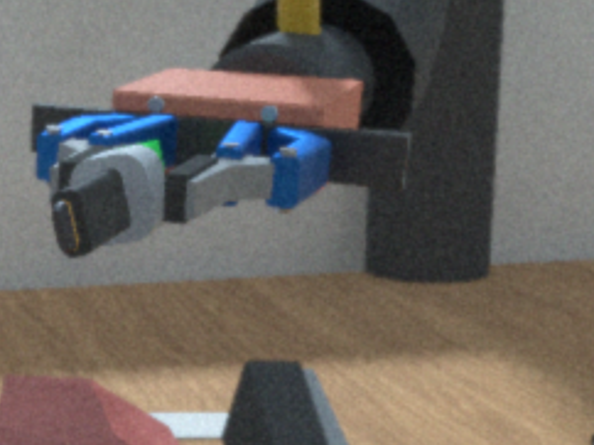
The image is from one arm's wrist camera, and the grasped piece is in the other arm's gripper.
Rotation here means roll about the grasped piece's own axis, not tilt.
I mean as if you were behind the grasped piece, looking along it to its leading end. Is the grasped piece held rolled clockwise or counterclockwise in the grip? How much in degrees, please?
clockwise, 16.4°
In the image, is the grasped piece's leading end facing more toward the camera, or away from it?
toward
